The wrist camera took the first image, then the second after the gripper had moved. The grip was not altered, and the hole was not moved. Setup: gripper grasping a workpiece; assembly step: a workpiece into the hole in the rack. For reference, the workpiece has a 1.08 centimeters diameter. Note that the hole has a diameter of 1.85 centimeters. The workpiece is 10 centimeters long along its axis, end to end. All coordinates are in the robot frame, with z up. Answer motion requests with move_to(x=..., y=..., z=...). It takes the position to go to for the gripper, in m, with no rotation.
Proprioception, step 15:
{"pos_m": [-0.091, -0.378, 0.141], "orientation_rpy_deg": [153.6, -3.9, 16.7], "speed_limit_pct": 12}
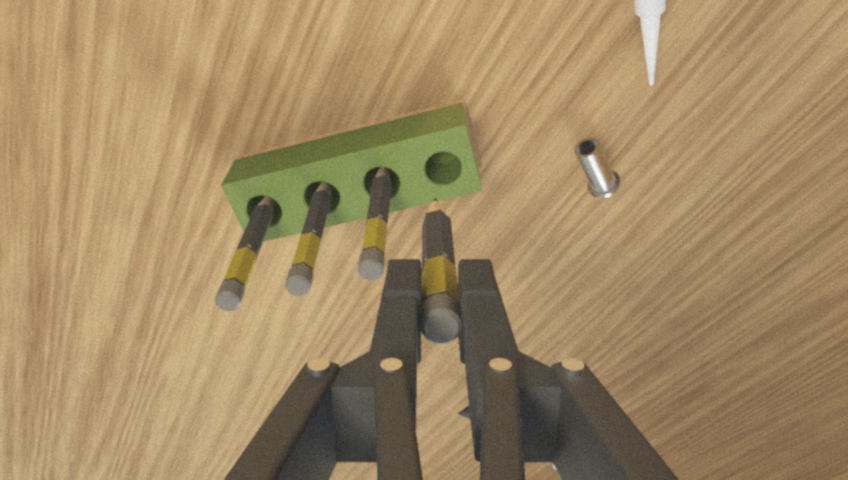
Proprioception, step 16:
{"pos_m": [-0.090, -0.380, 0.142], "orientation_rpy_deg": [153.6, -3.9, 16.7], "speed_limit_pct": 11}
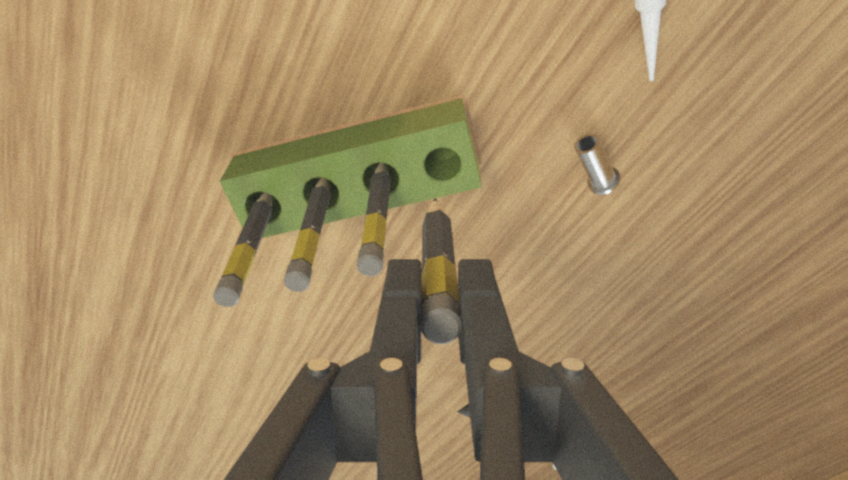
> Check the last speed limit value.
11%
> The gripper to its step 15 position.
move_to(x=-0.091, y=-0.378, z=0.141)
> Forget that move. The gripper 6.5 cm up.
move_to(x=-0.090, y=-0.380, z=0.207)
